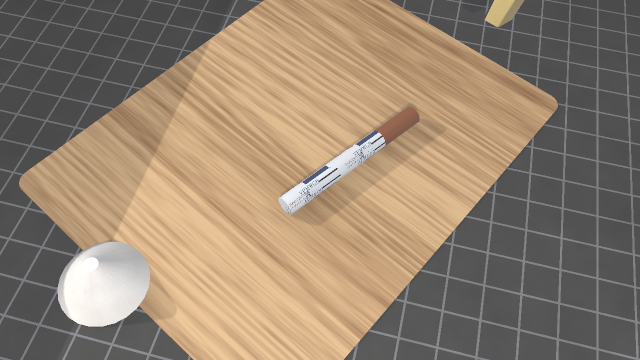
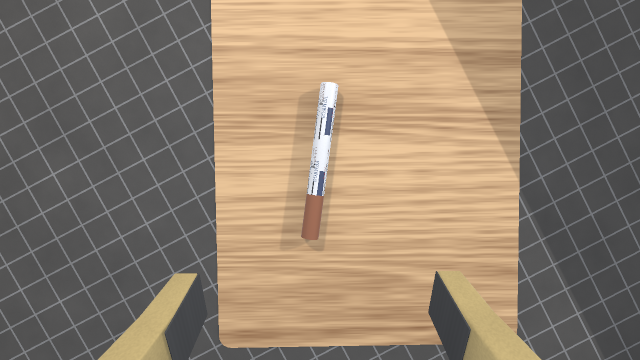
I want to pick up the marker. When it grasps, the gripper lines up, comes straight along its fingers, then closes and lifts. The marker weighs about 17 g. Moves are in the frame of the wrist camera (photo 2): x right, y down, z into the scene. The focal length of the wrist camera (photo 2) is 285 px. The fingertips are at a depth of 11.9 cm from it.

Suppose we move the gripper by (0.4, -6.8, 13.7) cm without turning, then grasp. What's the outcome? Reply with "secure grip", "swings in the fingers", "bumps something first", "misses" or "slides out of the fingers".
secure grip

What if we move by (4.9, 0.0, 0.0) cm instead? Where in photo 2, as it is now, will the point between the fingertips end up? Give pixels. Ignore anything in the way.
(435, 293)

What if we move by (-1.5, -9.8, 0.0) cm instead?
(281, 57)

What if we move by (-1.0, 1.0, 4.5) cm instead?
(300, 279)

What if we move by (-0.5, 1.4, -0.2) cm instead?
(305, 329)
